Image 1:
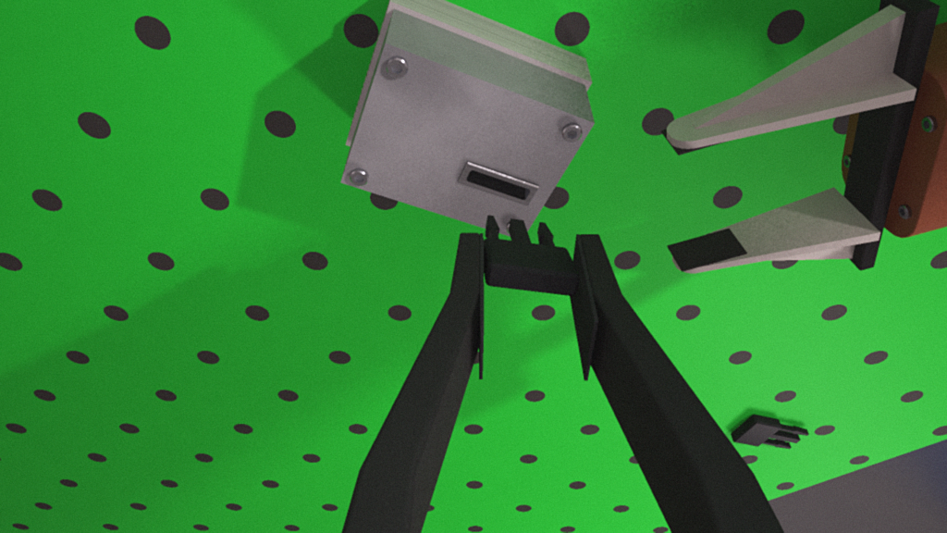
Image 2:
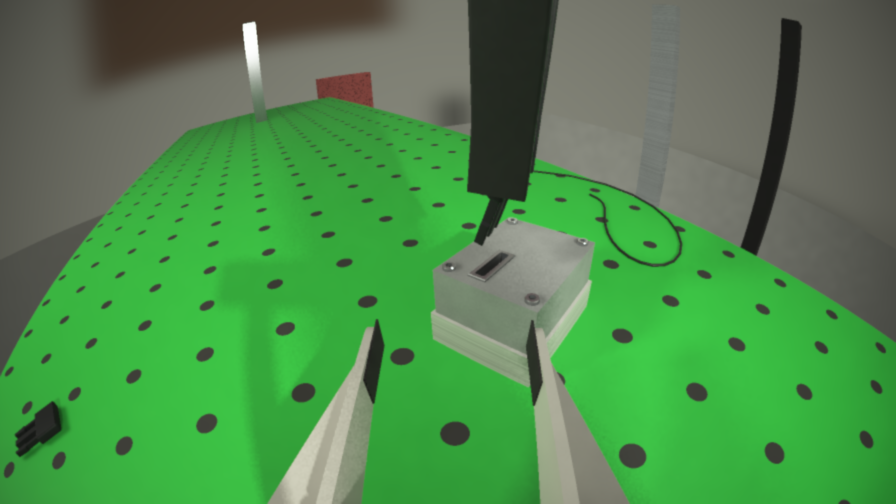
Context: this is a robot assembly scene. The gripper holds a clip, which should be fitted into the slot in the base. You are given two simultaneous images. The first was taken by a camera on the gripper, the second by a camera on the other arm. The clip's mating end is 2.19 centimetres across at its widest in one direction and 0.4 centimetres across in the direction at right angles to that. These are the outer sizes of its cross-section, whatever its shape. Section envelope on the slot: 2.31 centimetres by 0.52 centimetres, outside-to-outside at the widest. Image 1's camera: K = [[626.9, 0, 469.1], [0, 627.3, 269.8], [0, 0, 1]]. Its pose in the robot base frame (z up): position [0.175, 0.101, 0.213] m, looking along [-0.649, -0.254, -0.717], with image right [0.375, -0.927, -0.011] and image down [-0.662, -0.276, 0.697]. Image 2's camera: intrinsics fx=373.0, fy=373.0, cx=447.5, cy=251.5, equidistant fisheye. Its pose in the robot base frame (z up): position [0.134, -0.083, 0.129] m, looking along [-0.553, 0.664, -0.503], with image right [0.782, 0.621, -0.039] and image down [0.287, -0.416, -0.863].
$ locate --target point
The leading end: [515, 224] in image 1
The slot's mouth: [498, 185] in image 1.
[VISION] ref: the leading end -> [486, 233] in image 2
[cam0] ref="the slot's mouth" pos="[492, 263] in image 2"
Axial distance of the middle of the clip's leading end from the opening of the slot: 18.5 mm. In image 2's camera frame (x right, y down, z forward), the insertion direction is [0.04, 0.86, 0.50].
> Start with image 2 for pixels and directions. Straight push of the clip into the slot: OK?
No. Swing the clip's back end 18 degrees left and 7 degrees to the far side, pivoting on its leading end. Turn it 13 degrees clockwise, as seen from its back end. Shift the clip 3.2 mm right and 4.9 mm to the far side. Then guide it straight in.

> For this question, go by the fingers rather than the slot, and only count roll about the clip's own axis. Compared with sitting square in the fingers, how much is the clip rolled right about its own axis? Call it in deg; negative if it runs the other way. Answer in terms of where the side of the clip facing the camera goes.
-9
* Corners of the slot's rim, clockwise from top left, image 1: [470, 169], [531, 190], [525, 200], [465, 180]
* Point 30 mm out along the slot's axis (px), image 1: [500, 242]
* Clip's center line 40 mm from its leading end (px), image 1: [532, 277]
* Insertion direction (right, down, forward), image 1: [0.01, -0.70, 0.72]
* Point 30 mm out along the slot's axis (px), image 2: [493, 205]
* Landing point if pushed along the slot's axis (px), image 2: [485, 269]
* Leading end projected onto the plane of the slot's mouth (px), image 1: [513, 190]

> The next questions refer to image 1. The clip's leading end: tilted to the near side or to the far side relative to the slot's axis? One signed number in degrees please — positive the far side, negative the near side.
18
